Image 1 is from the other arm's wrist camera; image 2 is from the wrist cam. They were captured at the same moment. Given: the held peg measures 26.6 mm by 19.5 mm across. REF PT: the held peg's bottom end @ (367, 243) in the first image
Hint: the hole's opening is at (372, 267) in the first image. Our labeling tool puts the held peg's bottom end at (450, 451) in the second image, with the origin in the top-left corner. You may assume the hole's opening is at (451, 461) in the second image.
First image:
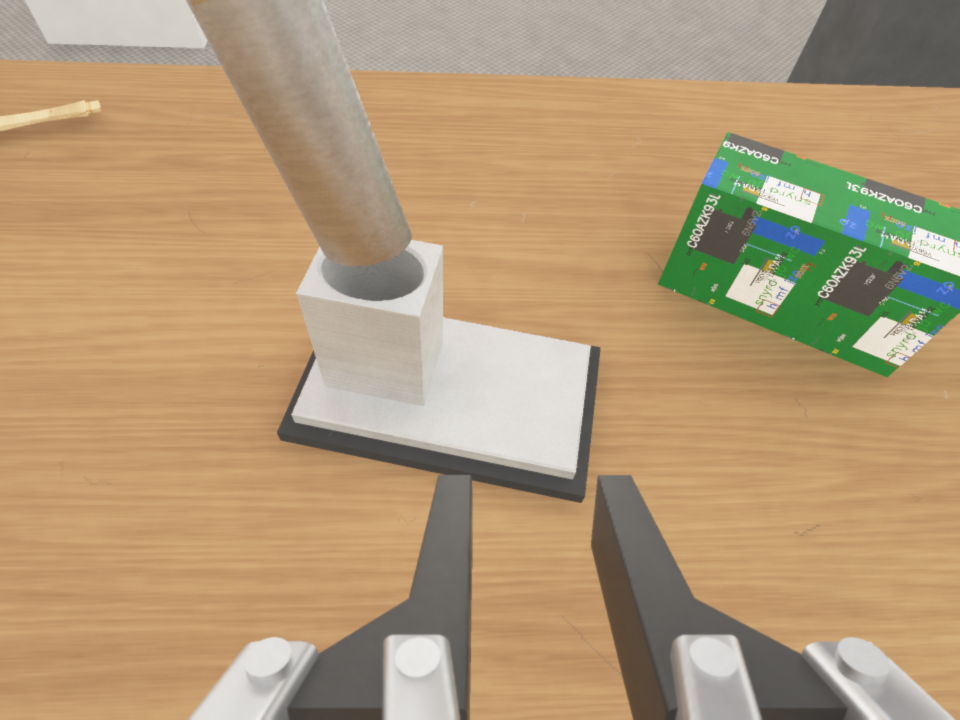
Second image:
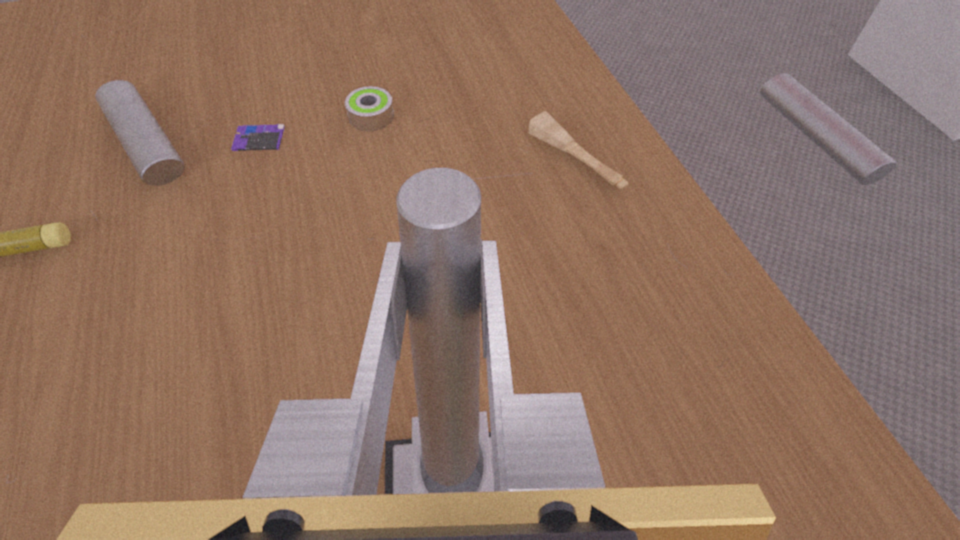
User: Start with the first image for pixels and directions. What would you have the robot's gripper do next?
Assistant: Tilt the held peg's tail end 14° right and 7° to the near side, pivoting on its tip. Twist it 3° counterclockwise, as seen from its tail end. Then push it straight in.
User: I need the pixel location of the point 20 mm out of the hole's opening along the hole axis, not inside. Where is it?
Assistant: (364, 214)
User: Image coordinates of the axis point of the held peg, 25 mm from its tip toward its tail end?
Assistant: (331, 164)
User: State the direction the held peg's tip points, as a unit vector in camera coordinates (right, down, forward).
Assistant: [0.21, 0.61, 0.76]
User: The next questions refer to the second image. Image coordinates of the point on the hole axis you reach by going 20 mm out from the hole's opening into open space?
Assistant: (449, 442)
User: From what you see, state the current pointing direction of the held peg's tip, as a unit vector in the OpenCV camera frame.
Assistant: [-0.01, 0.79, 0.62]
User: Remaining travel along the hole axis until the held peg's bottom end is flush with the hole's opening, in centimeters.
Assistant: 0.96 cm
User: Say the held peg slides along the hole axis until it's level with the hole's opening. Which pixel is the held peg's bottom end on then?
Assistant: (451, 459)
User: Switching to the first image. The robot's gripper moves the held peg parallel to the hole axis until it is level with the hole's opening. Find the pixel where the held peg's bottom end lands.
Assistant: (370, 267)
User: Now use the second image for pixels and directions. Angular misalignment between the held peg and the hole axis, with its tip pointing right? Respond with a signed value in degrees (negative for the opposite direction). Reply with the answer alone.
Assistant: -2
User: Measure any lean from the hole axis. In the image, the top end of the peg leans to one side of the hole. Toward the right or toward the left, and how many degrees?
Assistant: Toward the right, 2°
